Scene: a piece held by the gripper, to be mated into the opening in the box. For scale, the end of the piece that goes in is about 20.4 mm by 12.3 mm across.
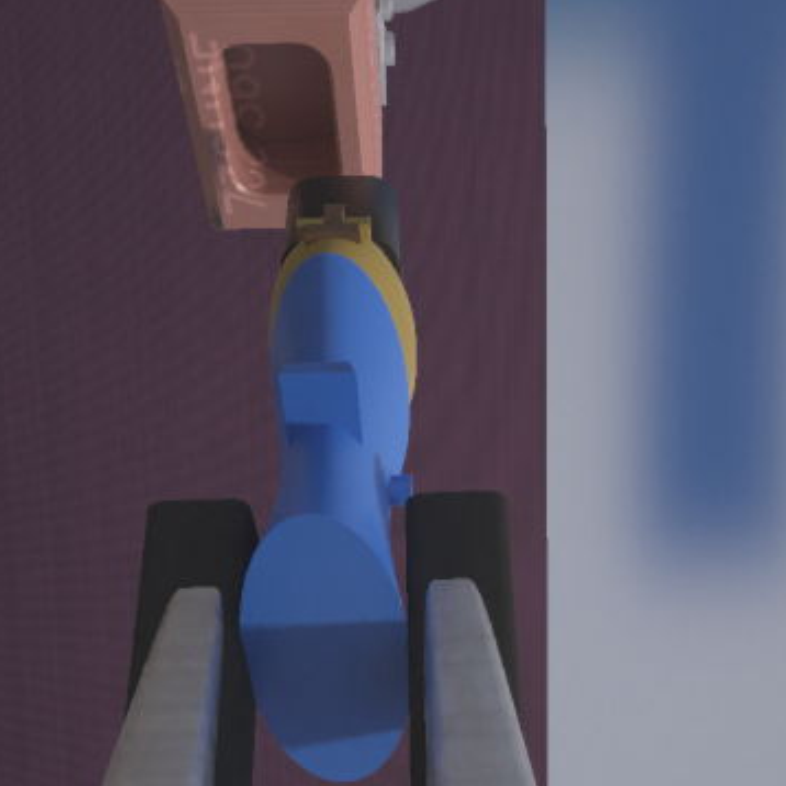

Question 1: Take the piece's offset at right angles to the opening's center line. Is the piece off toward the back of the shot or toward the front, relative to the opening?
Toward the back

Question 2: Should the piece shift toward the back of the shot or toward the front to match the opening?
Toward the front

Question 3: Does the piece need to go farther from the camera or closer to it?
Closer to the camera, by 6.6 mm.

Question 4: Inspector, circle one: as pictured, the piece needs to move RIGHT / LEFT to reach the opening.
Left

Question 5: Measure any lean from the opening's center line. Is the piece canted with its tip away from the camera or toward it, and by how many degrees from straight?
Tip away from the camera, 12.2°

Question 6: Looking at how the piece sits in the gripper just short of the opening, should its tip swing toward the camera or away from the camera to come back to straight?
Its tip should swing 12.2° toward the camera.

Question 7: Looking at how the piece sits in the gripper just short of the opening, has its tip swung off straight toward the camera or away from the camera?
Its tip has swung 12.2° away from the camera.

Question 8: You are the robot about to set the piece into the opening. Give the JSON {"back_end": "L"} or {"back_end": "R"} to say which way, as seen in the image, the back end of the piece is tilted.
{"back_end": "L"}
